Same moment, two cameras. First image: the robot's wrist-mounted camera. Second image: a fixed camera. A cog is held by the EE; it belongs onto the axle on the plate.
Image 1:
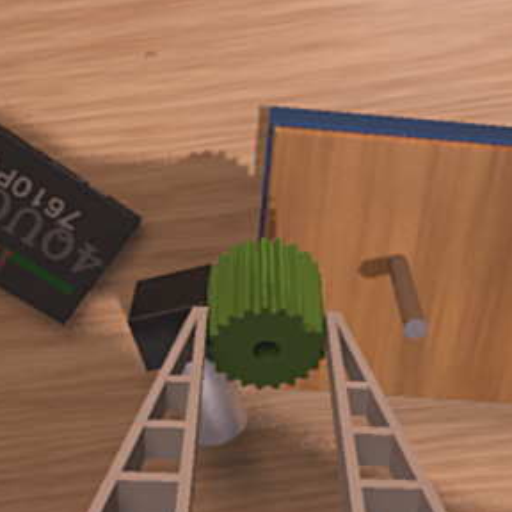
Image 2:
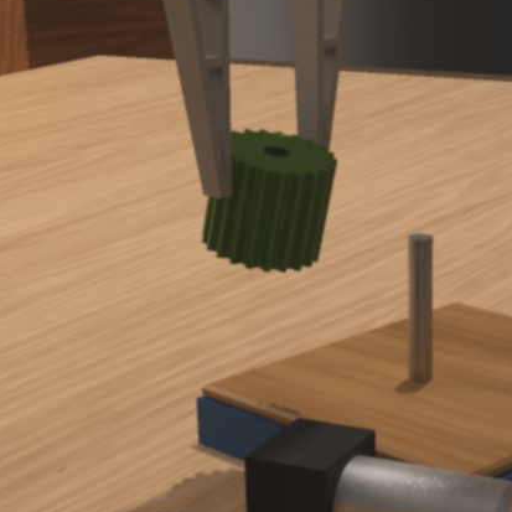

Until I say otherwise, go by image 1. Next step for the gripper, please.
Tilt the cog's back end 14.1° towards the camera, pivoting on its leading end. Shift the cog 35.5 mm right and 23.1 mm away from the camera. Then slide it straight on.
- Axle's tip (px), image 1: (415, 328)
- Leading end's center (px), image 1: (264, 280)
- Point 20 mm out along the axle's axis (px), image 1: (427, 372)
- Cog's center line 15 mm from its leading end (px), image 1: (265, 323)
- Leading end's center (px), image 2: (260, 246)
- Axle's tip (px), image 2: (420, 236)
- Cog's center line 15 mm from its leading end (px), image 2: (271, 186)
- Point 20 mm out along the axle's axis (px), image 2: (420, 155)
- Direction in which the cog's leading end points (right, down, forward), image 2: [-0.15, 0.89, 0.44]
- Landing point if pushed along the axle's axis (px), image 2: (261, 261)
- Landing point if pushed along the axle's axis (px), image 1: (264, 273)

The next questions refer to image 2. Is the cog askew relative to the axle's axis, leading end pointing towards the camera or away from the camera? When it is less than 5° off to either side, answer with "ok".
Away

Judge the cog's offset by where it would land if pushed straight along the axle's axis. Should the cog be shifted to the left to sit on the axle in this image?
No

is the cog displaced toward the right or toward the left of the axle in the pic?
toward the left

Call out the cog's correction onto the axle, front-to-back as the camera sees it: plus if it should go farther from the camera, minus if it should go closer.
+19.6 mm

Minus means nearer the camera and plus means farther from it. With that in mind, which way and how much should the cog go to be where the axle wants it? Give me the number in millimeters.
+19.6 mm
